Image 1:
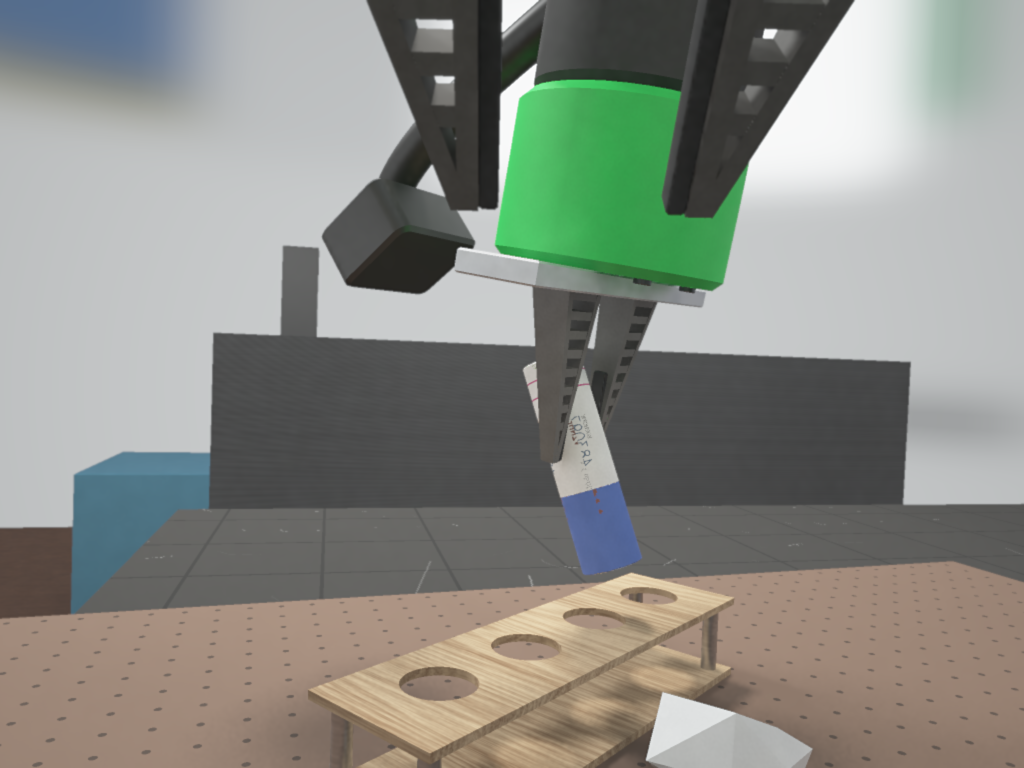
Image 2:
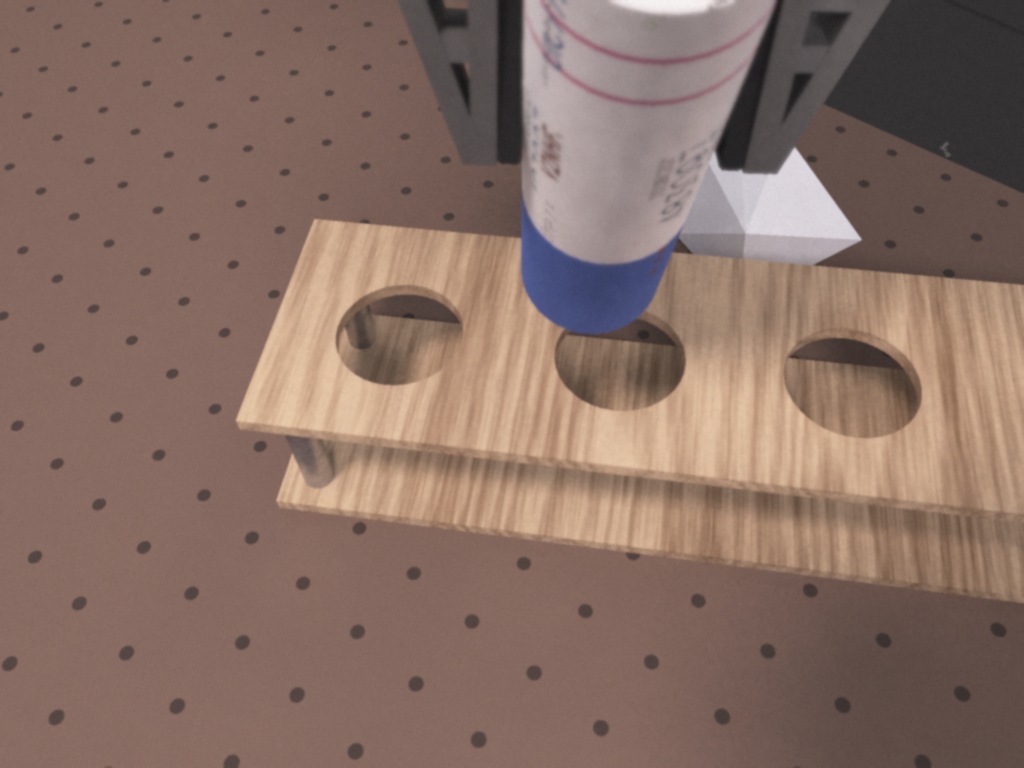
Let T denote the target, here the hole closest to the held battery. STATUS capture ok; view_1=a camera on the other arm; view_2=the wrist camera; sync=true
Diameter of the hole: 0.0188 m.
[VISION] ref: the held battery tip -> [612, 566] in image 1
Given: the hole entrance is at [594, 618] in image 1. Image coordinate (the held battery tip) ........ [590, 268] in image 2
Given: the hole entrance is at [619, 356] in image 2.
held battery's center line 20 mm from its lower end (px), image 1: [593, 501]
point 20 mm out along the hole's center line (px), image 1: [596, 551]
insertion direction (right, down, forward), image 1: [-0.04, 1.00, 0.03]
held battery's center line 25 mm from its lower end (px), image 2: [608, 179]
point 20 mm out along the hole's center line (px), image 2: [629, 260]
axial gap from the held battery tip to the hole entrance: 15.0 mm
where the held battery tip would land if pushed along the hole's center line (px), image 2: [586, 339]
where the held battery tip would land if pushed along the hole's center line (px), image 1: [610, 616]
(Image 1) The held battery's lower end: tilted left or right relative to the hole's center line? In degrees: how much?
19 degrees right
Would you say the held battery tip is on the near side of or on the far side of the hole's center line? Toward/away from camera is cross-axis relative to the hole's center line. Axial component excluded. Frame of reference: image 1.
far side
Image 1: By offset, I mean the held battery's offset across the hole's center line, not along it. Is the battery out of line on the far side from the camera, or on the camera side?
On the far side from the camera, 2.9 mm.
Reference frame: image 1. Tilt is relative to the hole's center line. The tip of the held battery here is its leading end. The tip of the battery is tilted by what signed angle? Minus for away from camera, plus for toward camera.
+7°
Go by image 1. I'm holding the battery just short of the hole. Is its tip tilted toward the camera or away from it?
Toward the camera.
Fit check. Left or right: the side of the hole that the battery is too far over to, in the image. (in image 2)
Left
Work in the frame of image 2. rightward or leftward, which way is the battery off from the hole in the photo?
leftward
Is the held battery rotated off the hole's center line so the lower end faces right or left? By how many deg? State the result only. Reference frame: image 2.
4 degrees left
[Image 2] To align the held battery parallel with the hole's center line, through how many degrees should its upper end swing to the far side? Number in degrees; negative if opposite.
20
